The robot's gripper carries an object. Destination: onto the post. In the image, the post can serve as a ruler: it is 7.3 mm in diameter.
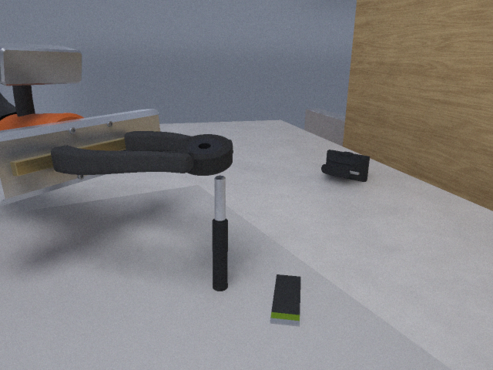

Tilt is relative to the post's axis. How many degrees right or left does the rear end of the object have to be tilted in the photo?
3.1° right.
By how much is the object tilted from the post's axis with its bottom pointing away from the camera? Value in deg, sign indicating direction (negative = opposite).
14.0
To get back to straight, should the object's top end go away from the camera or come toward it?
Away
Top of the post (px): [219, 176]
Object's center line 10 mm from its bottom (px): [204, 148]
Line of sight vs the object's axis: 60.8 deg
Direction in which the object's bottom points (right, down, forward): [0.02, 0.84, 0.54]
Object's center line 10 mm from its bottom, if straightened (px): [205, 147]
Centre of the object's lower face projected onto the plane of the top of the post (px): [206, 176]
